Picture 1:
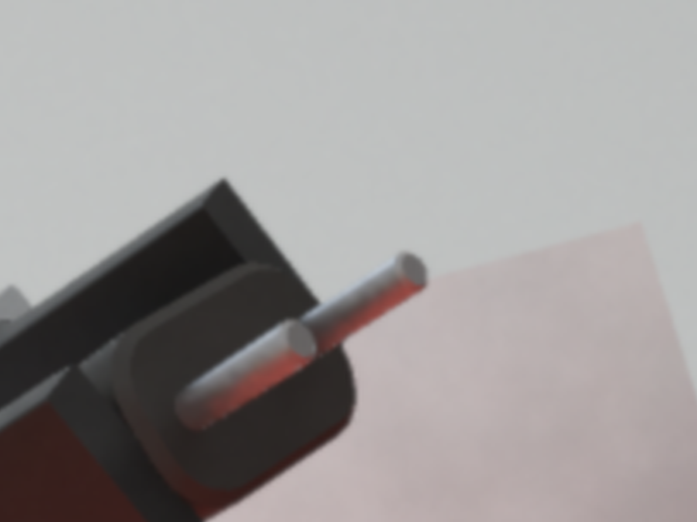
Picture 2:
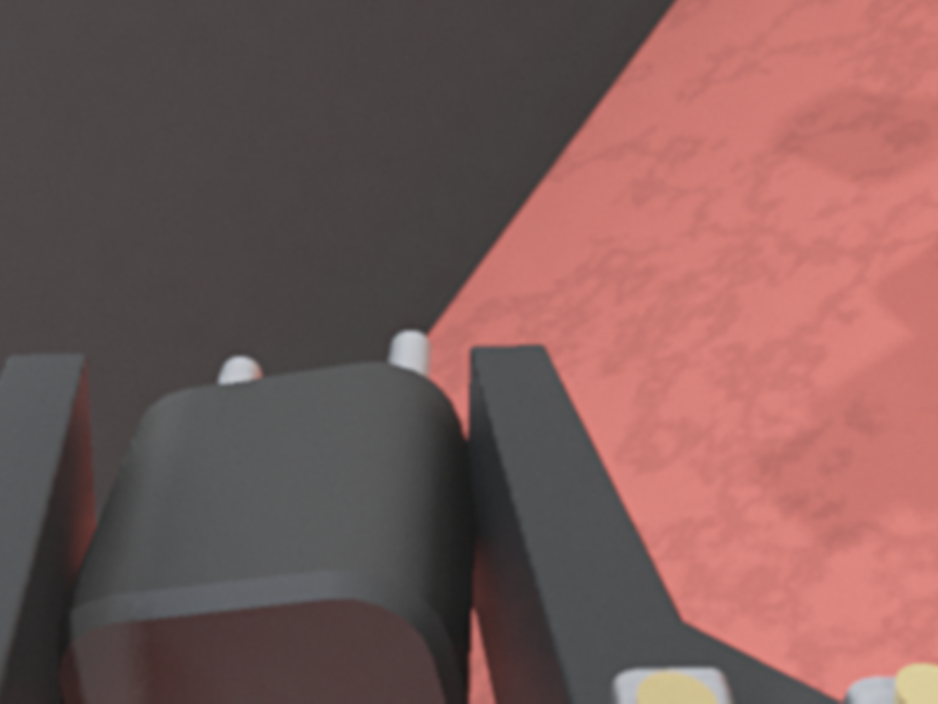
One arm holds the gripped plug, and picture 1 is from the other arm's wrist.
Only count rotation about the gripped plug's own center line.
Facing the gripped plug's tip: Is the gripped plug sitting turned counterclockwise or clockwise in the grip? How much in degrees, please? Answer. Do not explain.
14° clockwise

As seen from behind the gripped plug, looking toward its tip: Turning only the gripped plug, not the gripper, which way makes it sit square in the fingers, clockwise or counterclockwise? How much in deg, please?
14° clockwise

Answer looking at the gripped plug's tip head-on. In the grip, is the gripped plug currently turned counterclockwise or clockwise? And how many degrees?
14° clockwise

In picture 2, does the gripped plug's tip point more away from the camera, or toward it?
Away

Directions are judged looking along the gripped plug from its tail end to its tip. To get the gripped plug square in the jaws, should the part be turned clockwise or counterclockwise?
Clockwise
